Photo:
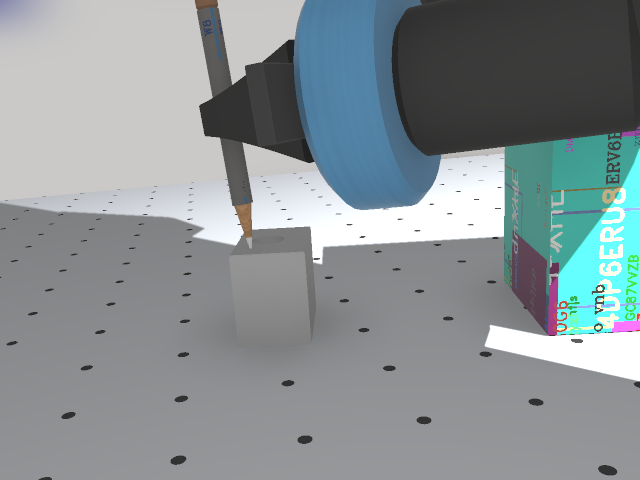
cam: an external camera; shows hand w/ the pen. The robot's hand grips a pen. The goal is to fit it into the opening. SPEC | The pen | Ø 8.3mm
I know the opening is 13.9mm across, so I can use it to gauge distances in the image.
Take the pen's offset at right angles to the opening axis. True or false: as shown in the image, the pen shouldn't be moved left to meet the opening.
True

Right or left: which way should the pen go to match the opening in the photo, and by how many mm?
Right, 8 mm

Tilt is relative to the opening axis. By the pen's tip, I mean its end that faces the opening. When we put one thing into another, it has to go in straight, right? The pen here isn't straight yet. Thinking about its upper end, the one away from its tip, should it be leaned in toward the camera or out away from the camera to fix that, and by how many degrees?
In toward the camera, 5 degrees.

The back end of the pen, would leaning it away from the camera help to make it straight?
No

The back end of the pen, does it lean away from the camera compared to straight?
Yes

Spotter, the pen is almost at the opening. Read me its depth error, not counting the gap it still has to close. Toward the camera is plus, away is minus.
+16 mm

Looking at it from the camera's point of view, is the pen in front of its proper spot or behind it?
front

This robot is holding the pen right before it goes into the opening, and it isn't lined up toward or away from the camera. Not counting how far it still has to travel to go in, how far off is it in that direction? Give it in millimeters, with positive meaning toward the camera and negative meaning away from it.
+16 mm

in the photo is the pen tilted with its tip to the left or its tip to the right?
right

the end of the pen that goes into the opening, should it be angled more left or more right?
left
